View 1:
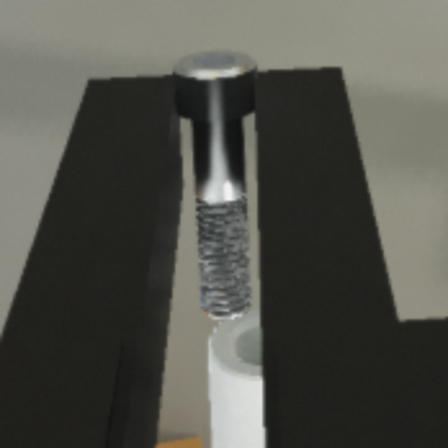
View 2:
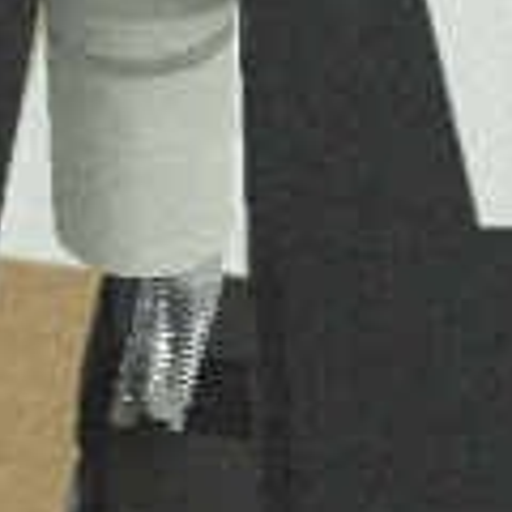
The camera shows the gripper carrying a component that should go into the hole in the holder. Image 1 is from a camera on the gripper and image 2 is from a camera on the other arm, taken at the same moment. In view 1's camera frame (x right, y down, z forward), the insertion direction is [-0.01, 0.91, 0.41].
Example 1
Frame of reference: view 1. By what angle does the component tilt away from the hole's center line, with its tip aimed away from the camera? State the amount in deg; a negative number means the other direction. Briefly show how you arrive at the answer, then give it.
If it were straight, the component would be seen about 53° from end-on
It's seen about 65° from end-on
Its back end leans 65 - 53 = 12° away from the camera, so its tip points toward the camera
Final answer: -12
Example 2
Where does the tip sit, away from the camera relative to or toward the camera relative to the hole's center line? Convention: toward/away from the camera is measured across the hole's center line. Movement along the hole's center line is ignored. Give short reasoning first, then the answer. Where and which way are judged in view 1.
View 1: tip at [226, 308], hole at [265, 340]
View 2: tip at [189, 255], hole at [145, 218]
Let g be the gap along the axis, d the offset away from view 1's camera, and s the offset to the right in view 1
s ≈ -4.3 mm
In view 1 it looks 3.8 mm out along the axis: 0.78 g + 0.62 d + 0.01 s = 3.8
In view 2 it looks 3.3 mm across the axis (right is positive): -1.0 d - 0.05 s = 3.3
Solving: g = 7.4 mm, d = -3.1 mm
Final answer: Toward
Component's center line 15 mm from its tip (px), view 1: [220, 184]
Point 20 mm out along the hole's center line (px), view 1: [261, 197]
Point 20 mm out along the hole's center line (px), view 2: [150, 423]
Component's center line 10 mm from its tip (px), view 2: [164, 352]
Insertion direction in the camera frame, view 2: [0.03, -0.89, -0.46]
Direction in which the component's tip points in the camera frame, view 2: [0.23, -0.86, -0.45]
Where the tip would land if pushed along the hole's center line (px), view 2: [188, 179]
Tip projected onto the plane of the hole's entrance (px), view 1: [228, 359]
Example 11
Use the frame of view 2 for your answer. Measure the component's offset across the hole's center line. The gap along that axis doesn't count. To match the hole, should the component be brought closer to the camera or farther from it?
Closer
